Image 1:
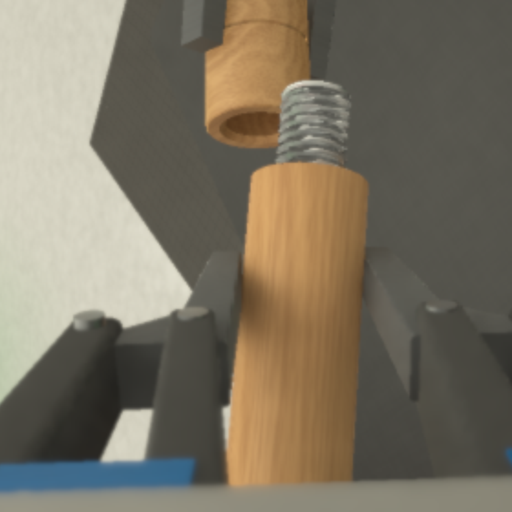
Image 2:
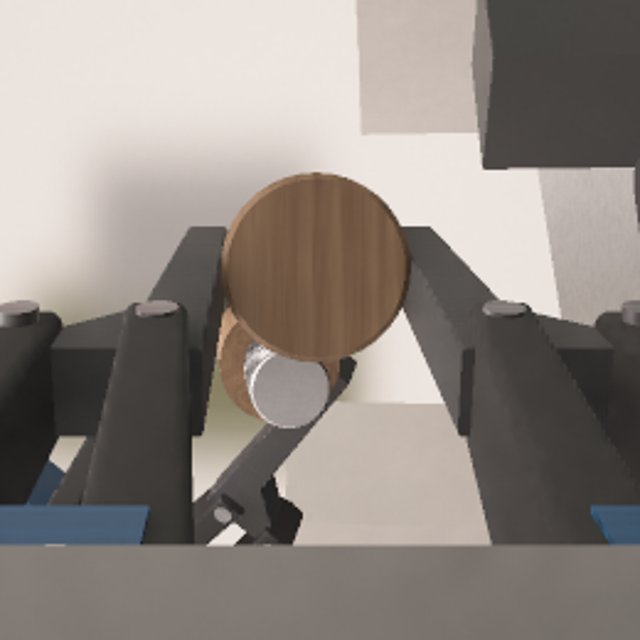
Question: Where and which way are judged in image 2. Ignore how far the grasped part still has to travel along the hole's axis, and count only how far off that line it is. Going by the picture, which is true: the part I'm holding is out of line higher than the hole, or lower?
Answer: lower
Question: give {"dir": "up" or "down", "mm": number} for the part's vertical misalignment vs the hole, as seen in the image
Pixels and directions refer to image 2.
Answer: {"dir": "down", "mm": 25.5}
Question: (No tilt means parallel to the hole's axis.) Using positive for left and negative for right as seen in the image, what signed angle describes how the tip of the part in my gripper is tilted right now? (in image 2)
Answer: -5°
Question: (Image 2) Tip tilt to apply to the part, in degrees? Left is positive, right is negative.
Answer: +5°
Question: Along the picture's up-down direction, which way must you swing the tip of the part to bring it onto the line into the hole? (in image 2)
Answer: Upward
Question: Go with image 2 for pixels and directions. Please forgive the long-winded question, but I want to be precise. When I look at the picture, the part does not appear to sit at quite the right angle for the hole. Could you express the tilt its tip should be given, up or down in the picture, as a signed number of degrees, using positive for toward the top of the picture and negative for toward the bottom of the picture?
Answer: +4°
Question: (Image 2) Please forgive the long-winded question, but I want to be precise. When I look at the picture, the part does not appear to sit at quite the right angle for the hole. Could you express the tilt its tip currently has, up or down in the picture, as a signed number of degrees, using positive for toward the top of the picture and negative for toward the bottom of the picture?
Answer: -4°
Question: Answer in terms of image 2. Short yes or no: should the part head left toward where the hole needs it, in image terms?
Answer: No
